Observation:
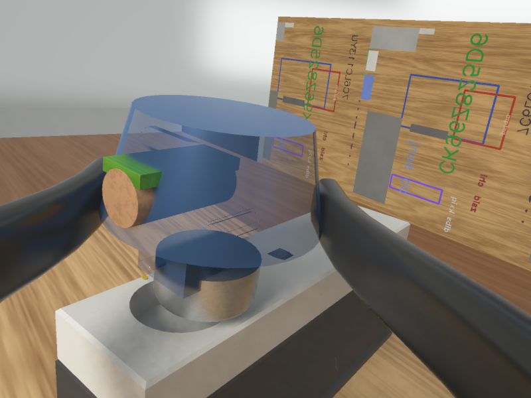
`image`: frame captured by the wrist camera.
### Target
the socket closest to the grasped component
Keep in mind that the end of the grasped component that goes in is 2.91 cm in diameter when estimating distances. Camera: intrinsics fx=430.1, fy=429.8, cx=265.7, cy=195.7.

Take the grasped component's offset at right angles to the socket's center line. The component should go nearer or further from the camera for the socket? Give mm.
Further, 2.4 mm.

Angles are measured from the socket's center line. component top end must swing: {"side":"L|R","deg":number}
{"side":"L","deg":2.1}

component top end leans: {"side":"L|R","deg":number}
{"side":"R","deg":2.1}

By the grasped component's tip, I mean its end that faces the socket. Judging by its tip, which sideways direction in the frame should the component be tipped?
Right

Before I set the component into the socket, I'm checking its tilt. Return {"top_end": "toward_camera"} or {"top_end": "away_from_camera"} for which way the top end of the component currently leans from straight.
{"top_end": "toward_camera"}

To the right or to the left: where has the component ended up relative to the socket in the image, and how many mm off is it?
To the right, 6.5 mm
